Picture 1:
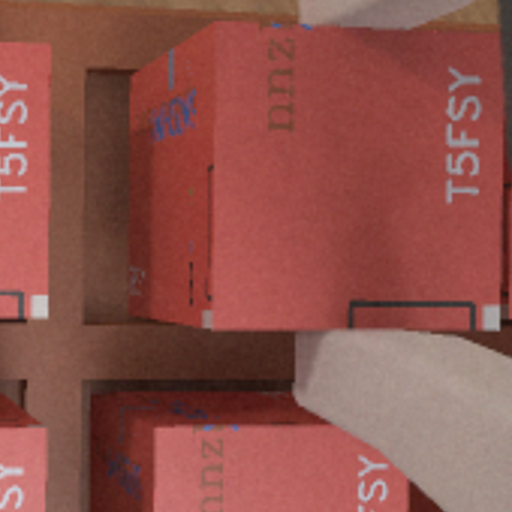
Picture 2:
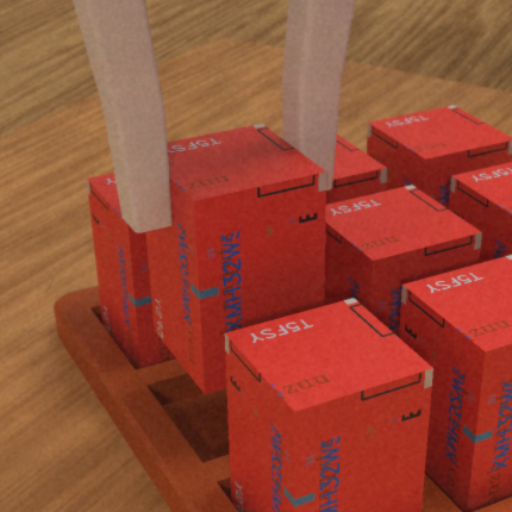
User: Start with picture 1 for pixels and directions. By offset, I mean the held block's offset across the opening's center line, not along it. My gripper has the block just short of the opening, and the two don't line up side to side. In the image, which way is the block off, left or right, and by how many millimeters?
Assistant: Right, 1.0 mm
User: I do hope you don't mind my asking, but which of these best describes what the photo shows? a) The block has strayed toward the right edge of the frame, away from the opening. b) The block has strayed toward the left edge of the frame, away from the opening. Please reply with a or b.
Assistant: a
